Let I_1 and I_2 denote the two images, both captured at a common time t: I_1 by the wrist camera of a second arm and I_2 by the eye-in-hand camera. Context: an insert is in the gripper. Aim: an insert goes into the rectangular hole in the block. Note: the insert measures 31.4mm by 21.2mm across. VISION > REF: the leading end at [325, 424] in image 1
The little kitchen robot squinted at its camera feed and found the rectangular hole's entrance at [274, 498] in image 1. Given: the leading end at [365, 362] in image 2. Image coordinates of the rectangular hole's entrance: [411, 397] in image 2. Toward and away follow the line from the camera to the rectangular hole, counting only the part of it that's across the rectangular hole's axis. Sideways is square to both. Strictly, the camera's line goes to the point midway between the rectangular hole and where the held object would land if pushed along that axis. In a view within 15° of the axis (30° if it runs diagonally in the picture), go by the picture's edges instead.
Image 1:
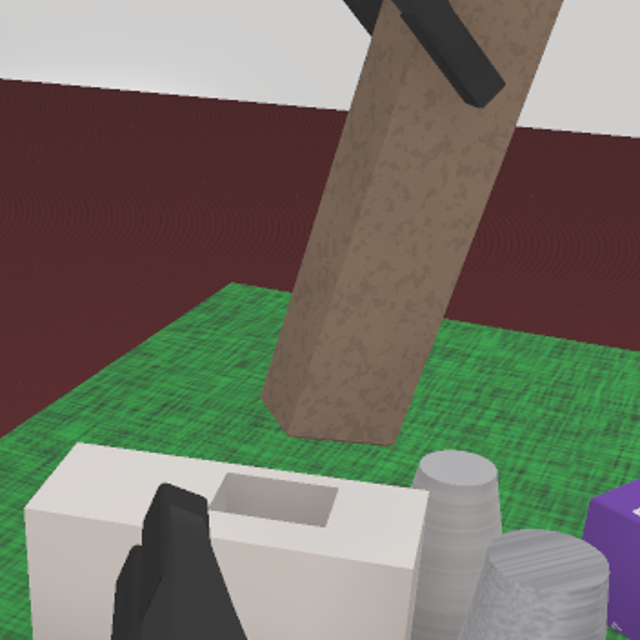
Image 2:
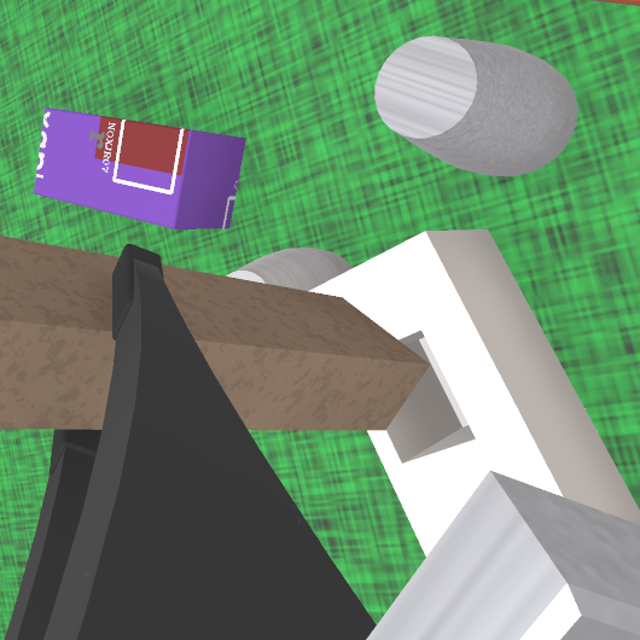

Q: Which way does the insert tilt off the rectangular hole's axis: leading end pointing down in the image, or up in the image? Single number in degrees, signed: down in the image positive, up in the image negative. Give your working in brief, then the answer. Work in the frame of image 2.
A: Leading end at [365, 362]
50 mm back along its center line: [244, 350]
If it were straight, that would be at [275, 391]
The difference has a component of 50.1 px up in the image
At about 4.47 px/mm, that's 50.1 / 4.47 = 11.2 mm
Its rear end leans asin(11.2 / 50) = 13° that way, so its leading end points down in the image
Answer: 13

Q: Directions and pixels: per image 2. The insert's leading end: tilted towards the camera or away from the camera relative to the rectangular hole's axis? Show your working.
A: Leading end at [365, 362]
50 mm back along its center line: [244, 350]
If it were straight, that would be at [275, 391]
The difference has a component of 15.5 px away from the camera
At about 3.83 px/mm, that's 15.5 / 3.83 = 4.0 mm
Its rear end leans asin(4.0 / 50) = 5° that way, so its leading end points towards the camera
Answer: towards

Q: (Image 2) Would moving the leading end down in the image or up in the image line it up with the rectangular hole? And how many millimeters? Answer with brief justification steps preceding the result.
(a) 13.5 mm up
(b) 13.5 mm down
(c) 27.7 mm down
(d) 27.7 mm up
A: Leading end at [365, 362], rectangular hole at [411, 397]
Gap along the axis ≈ 27.2 mm
Pushed straight in, it lands at [403, 350]
Its miss has a component of 47.5 px up in the image
Scale that way ≈ 3.52 px/mm
Offset = 47.5 / 3.52 = 13.5 mm
Answer: b

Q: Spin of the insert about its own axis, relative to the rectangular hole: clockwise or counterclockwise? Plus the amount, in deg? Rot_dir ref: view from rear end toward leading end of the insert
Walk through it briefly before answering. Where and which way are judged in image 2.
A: Across its leading end, its midline runs from [347, 389] to [384, 333]
Matched to the rectangular hole, that would run from [337, 374] to [395, 348]
So it's rolled about 32° counterclockwise
Answer: 32° counterclockwise

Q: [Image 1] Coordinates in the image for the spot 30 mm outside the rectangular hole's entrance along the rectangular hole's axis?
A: [279, 403]

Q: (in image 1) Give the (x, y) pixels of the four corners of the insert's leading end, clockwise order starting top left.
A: [264, 403], [358, 413], [387, 446], [288, 437]

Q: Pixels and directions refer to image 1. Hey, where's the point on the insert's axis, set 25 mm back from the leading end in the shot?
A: [354, 339]

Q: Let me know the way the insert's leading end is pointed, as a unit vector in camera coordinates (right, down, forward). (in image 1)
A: [-0.23, 0.86, 0.46]

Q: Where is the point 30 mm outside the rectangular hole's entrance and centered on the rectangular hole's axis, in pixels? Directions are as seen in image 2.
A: [370, 415]

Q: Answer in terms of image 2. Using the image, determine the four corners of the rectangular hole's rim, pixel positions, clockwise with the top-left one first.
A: [352, 359], [421, 330], [475, 439], [402, 463]

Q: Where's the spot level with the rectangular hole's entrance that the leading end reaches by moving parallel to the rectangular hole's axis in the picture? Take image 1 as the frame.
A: [318, 512]

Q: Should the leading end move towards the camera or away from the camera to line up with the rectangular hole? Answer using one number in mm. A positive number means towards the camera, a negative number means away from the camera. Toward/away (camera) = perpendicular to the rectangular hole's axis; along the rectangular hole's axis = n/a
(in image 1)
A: -6.1

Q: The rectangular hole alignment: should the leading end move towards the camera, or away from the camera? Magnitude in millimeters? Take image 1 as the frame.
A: 6.1 mm away
